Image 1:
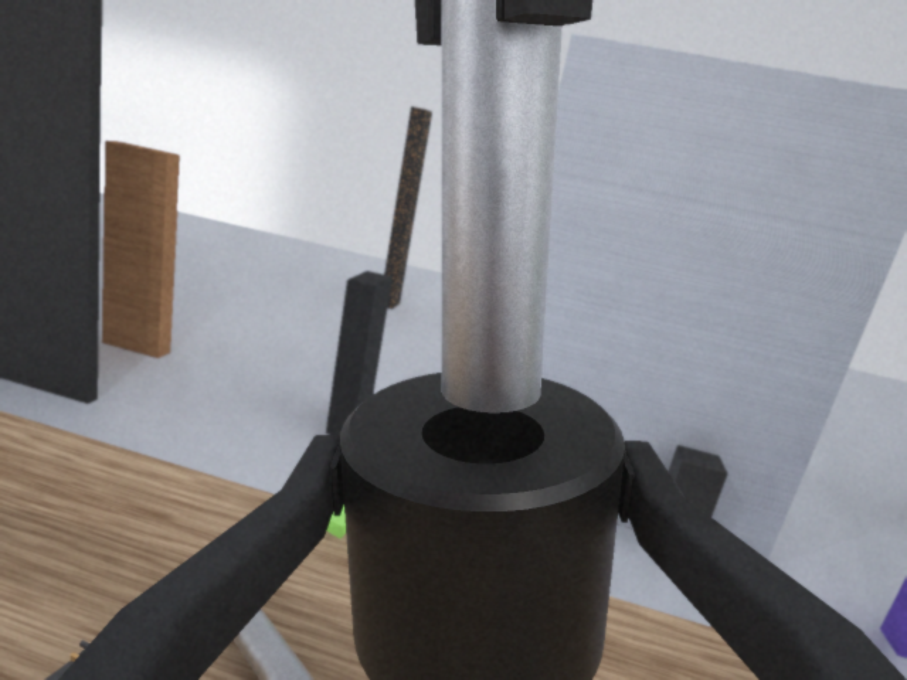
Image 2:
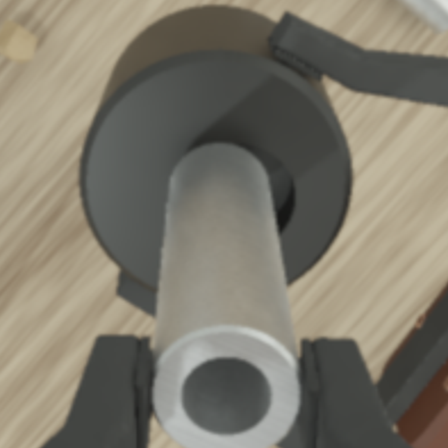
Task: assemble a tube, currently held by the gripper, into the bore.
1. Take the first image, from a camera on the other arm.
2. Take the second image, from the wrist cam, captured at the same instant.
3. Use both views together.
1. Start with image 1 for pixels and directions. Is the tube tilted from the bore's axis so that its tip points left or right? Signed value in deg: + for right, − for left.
0

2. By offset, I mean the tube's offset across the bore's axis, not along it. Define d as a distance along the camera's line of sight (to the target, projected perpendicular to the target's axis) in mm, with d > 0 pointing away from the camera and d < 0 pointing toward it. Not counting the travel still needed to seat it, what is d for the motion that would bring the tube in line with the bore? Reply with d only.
-7.2

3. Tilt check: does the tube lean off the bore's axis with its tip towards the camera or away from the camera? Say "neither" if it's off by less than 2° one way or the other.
neither

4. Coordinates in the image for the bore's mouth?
(482, 431)

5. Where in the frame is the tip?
(490, 390)

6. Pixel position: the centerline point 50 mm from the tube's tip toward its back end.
(496, 191)

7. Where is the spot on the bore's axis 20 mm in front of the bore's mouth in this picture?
(484, 356)

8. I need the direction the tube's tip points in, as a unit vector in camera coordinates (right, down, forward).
[-0.01, 0.95, 0.32]

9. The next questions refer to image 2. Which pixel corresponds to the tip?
(219, 190)

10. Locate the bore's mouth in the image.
(237, 198)

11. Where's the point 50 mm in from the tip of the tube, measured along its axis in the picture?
(222, 279)

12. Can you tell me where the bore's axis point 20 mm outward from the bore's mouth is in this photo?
(240, 229)

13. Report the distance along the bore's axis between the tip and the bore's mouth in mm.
8.0 mm

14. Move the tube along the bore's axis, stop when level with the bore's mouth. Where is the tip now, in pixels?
(218, 179)

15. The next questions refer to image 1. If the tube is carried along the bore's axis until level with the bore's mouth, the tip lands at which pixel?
(490, 418)
